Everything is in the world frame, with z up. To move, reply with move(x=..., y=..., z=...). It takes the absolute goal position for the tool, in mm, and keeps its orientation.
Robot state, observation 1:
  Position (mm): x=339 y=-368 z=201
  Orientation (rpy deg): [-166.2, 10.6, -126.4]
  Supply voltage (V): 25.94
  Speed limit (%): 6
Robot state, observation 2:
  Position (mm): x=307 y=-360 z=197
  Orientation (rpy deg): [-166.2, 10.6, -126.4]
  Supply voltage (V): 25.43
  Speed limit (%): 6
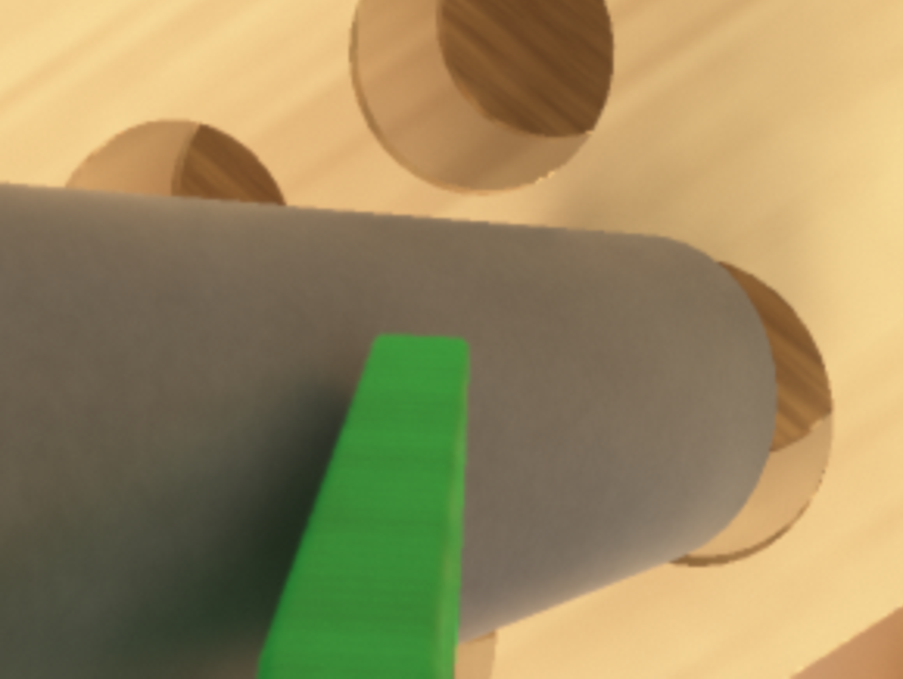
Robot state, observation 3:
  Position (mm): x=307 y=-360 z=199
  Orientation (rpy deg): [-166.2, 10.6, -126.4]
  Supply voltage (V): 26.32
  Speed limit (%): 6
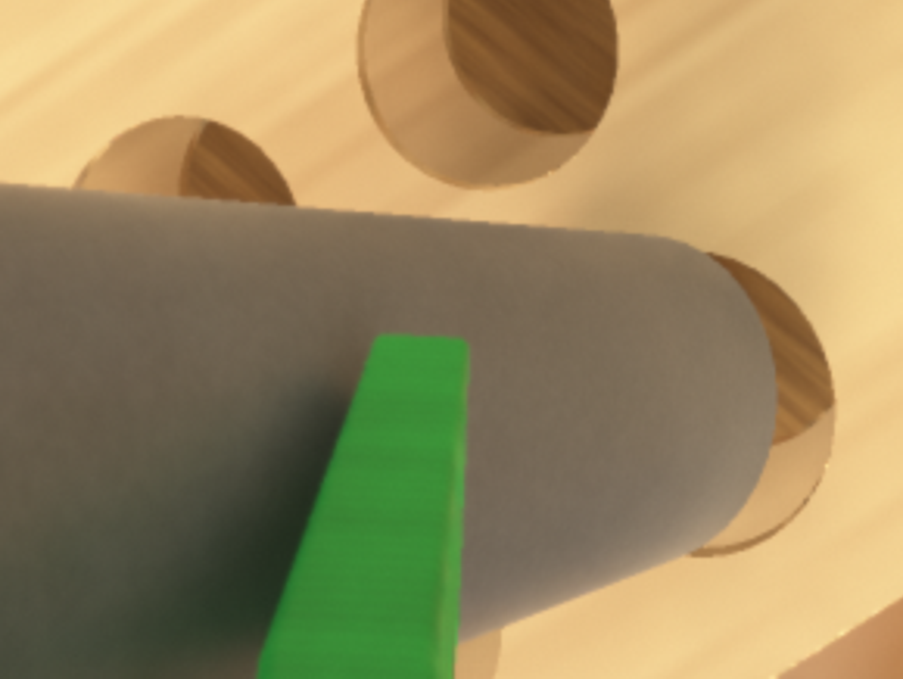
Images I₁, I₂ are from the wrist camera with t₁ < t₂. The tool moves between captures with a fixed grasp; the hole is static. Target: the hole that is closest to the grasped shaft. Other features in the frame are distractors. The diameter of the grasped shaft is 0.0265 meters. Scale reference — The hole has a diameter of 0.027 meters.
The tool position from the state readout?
x=307 y=-360 z=199

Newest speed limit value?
6%

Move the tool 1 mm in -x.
move(x=306, y=-360, z=199)
